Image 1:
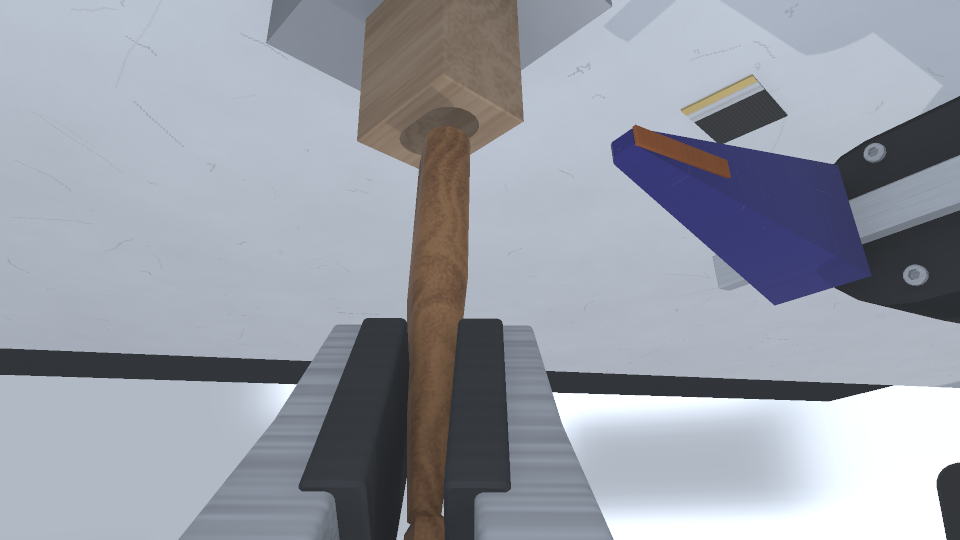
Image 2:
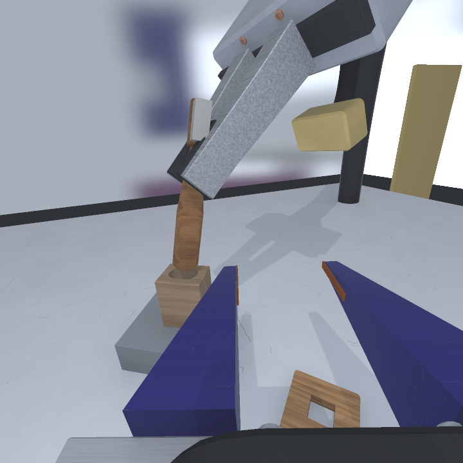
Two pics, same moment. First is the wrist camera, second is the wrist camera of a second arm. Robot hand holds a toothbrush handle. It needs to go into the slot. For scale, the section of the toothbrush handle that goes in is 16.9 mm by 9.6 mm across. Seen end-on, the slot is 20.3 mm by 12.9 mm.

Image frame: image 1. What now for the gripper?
Swing the toothbrush handle's rear end 2 deg to the right and 13 deg further from the camera, pivoting on its leading end. Roll it 29 deg clockwise, as seen from its rear end. Shift the toothbrush handle 1.4 mm to the left and 1.2 mm further from the camera. Then slide it straight in.

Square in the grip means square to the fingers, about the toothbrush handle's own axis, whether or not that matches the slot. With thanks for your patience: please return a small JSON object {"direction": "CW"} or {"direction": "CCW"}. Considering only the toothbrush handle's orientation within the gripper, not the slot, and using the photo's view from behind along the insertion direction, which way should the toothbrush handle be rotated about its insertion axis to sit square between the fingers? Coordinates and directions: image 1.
{"direction": "CCW"}

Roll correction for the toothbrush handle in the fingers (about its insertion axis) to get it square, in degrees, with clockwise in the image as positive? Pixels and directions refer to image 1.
-14°
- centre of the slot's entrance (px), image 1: (438, 132)
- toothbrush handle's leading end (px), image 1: (444, 143)
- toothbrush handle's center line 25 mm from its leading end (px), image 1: (439, 231)
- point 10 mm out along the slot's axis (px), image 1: (438, 171)
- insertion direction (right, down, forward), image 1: [-0.02, -0.92, 0.40]
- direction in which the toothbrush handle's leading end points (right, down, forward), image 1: [0.00, -0.80, 0.60]
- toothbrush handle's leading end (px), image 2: (184, 268)
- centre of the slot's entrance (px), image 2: (183, 273)
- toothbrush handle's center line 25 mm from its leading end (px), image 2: (188, 233)
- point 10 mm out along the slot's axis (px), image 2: (181, 260)
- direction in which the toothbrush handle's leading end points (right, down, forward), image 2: [-0.13, 0.97, 0.22]
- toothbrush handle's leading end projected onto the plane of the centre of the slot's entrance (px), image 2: (185, 273)
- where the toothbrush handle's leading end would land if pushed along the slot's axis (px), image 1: (444, 129)

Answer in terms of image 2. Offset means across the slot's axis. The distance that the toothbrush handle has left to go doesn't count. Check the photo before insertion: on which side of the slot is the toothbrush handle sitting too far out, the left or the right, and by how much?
The right, 1.5 mm

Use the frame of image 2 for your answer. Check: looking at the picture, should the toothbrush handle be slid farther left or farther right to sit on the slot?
Farther left

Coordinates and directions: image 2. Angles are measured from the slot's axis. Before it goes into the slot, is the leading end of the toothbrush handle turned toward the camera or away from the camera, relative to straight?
toward

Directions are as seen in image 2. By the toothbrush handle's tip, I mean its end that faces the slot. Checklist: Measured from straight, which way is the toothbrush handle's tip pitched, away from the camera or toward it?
The tip is pitched 5° toward the camera.
